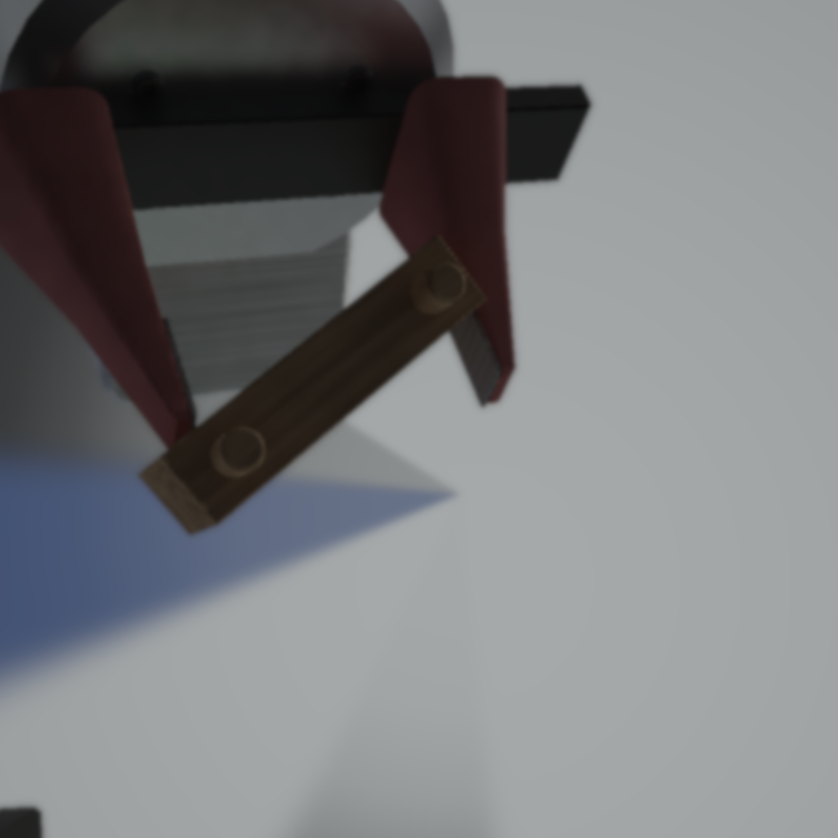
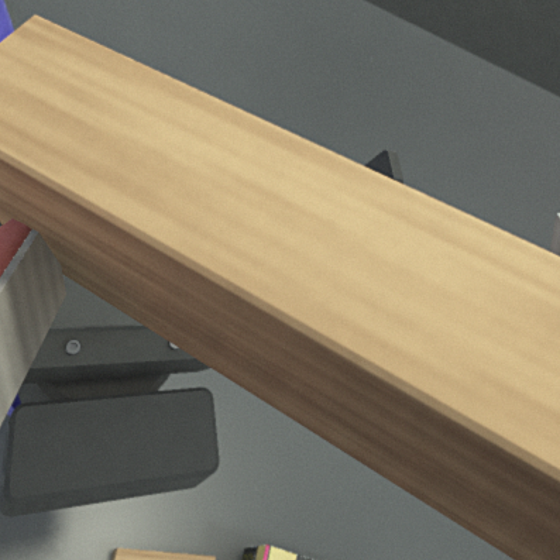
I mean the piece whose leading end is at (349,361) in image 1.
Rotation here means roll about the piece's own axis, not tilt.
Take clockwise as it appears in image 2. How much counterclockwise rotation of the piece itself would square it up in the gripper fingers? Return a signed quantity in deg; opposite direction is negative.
+30
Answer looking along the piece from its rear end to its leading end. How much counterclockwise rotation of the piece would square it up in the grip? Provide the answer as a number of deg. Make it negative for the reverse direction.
+30
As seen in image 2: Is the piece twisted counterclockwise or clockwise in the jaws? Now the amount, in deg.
30° clockwise
